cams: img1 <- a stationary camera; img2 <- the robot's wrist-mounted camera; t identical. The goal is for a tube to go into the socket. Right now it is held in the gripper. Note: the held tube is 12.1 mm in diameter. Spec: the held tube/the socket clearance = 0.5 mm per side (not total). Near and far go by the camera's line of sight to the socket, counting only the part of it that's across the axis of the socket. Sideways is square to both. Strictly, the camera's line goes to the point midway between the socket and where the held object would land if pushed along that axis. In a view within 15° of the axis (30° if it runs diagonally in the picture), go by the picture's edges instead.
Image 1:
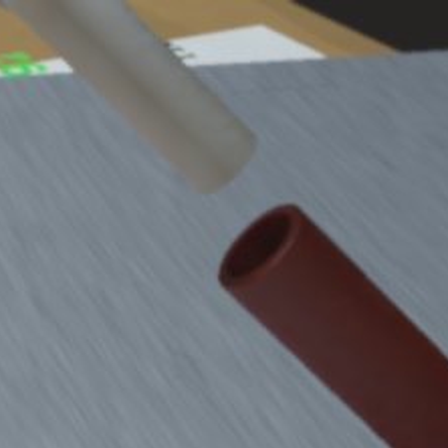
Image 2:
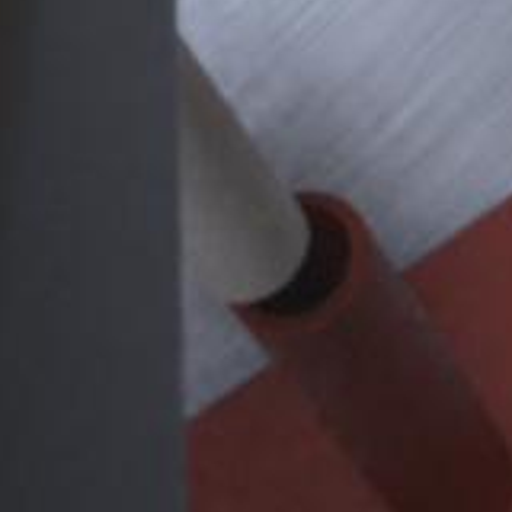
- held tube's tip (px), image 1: (226, 164)
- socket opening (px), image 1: (258, 244)
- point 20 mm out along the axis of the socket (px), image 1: (169, 157)
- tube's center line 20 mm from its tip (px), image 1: (134, 71)
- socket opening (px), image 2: (294, 259)
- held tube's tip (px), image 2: (251, 245)
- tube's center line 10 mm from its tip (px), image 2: (214, 195)
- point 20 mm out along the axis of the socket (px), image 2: (226, 164)
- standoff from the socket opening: 14.1 mm
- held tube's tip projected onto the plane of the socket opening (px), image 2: (299, 310)
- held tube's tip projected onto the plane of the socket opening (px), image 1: (288, 225)

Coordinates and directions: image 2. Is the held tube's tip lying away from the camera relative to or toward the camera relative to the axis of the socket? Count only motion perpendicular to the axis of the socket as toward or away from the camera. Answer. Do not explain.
toward

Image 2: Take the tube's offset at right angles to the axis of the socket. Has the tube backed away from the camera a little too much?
No
